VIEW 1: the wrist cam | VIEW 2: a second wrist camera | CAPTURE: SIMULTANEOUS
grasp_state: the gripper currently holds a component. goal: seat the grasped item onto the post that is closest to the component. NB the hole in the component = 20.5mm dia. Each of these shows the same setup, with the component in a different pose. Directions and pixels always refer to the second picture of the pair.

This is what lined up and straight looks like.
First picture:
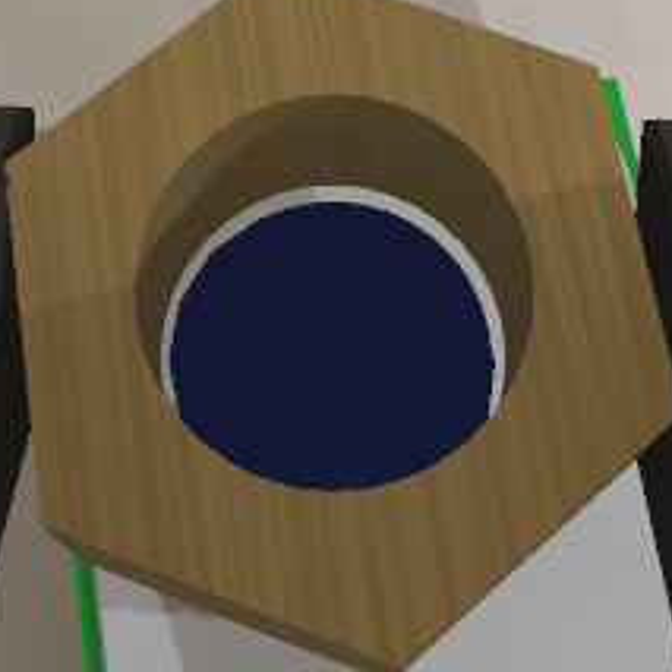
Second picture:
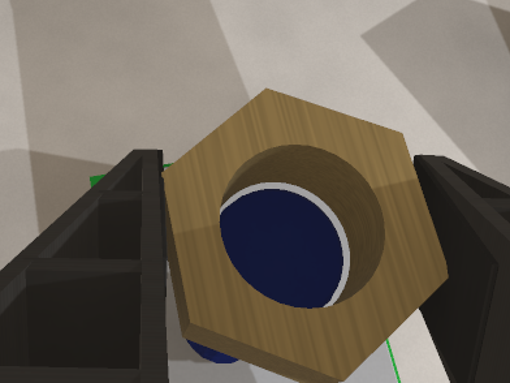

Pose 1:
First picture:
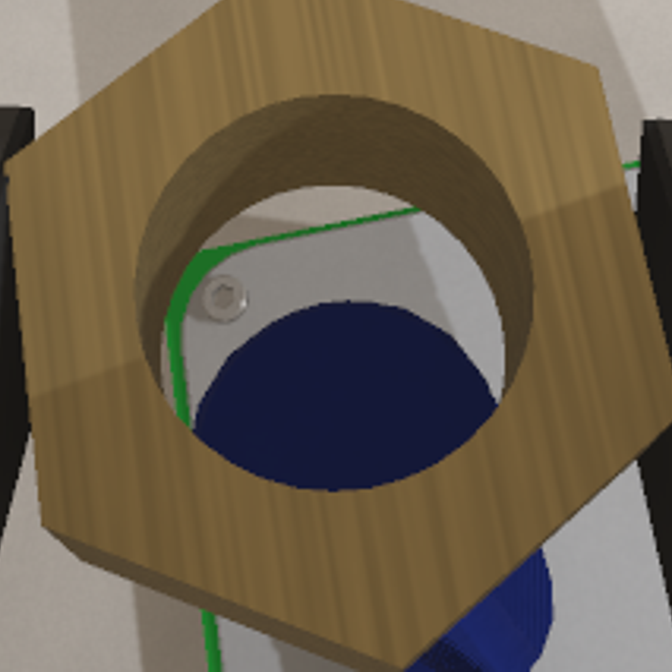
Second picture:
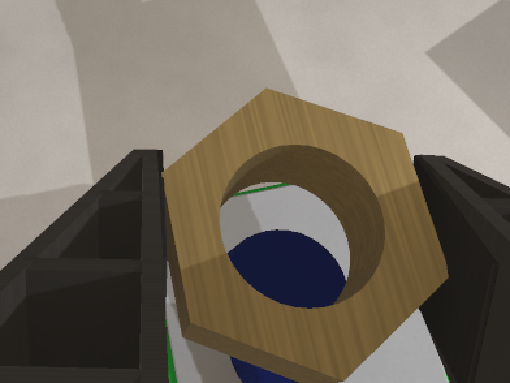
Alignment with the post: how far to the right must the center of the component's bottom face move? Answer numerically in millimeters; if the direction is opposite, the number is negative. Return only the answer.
0.1

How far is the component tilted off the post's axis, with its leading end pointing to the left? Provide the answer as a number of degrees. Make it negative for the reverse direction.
8

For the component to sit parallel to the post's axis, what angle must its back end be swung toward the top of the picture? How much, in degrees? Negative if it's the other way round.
2
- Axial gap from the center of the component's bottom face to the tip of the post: 4.2 mm

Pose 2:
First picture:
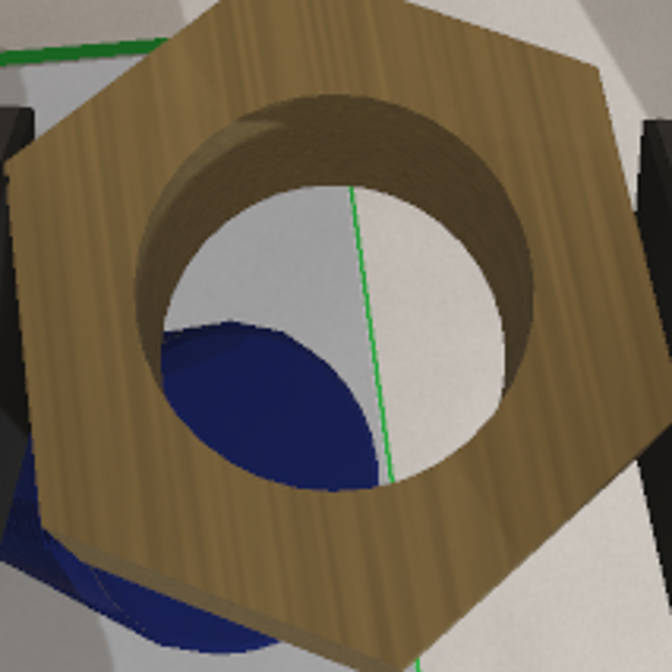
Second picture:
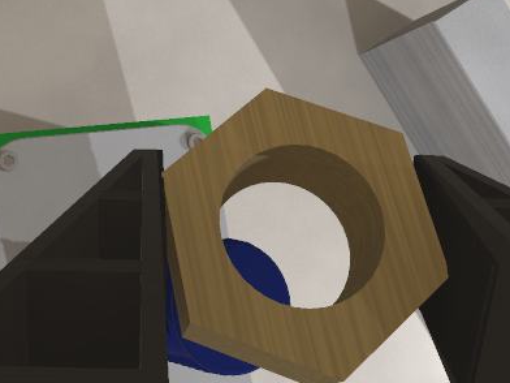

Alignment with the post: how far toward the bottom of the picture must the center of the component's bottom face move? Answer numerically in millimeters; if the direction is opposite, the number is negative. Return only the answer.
7.8

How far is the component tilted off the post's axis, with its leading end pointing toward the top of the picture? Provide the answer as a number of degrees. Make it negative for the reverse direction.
-10

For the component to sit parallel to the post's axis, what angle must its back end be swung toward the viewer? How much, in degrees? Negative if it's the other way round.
-18
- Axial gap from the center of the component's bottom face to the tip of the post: 6.3 mm

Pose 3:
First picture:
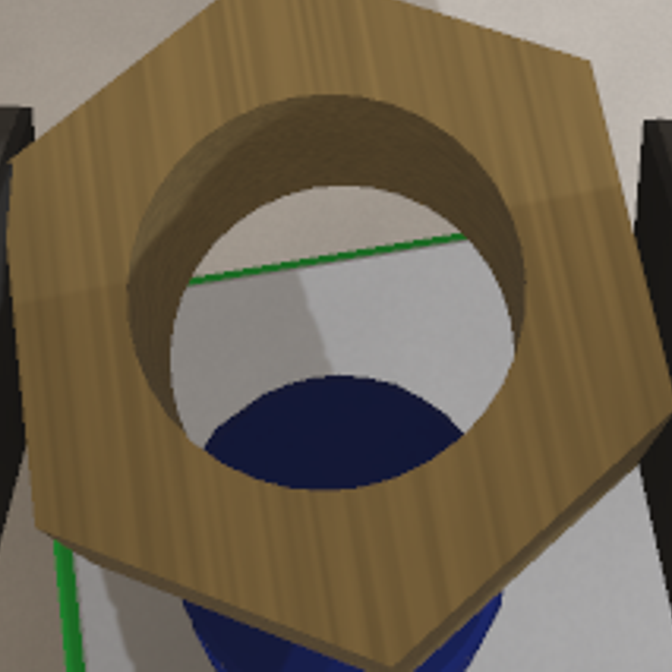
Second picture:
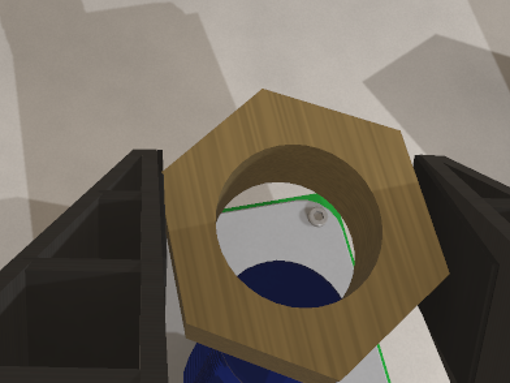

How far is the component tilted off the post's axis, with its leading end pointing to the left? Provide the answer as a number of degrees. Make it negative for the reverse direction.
-3

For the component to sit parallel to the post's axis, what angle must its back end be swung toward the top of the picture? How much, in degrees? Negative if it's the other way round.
2
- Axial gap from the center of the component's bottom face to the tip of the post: 2.4 mm

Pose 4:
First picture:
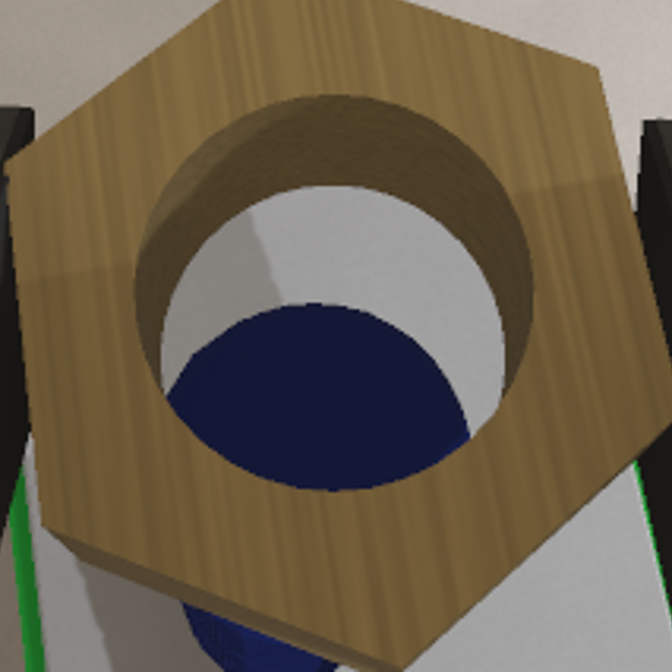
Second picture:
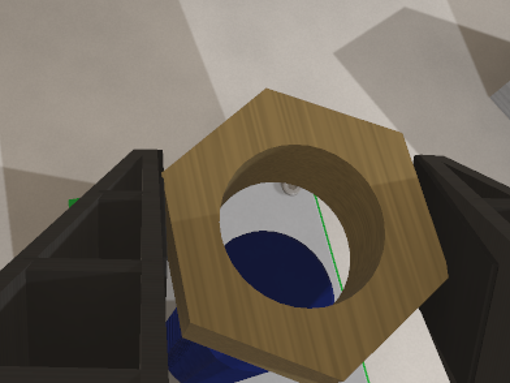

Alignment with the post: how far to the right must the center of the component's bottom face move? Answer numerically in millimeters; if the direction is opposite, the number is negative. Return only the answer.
-0.9

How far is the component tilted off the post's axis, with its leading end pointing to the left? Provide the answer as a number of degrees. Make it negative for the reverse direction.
-3

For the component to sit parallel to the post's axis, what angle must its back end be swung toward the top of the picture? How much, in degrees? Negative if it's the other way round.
0
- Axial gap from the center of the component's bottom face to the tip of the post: 3.7 mm
